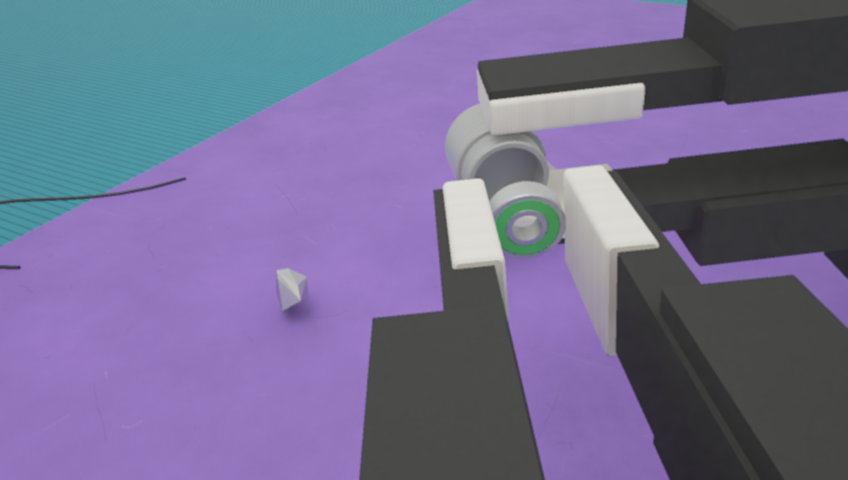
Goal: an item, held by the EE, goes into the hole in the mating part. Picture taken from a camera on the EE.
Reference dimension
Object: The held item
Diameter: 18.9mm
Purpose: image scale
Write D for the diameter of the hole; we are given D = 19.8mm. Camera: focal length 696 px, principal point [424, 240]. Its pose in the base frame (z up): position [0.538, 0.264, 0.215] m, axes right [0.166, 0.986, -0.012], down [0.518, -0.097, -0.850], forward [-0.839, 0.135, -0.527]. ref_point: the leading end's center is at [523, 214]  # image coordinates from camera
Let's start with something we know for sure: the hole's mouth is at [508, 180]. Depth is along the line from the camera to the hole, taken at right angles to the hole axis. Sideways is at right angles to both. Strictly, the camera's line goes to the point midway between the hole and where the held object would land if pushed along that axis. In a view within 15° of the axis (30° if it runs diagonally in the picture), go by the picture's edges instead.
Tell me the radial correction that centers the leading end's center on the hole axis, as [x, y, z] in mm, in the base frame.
[0.0, 1.8, -1.3]

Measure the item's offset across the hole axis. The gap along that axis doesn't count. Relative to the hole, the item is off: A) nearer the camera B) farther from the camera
A

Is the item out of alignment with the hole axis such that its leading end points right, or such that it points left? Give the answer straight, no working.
right

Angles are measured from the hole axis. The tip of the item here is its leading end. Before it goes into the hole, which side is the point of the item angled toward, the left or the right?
It's angled toward the right.

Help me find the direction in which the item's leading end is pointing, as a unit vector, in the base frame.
[-0.99, 0.13, 0.05]

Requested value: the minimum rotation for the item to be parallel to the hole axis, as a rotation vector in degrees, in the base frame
[0, -1, 7]

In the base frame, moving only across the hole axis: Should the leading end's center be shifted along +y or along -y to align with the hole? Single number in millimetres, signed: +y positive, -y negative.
+2

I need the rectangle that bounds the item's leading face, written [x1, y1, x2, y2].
[485, 181, 560, 245]

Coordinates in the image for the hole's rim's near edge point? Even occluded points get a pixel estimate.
[493, 153]

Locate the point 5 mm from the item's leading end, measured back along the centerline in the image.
[526, 225]

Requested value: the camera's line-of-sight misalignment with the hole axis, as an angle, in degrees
33 degrees

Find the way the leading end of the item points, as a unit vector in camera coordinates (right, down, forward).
[-0.04, -0.57, 0.82]

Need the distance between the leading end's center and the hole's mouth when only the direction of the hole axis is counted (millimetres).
20 mm

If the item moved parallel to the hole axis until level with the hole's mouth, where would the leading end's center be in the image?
[502, 176]
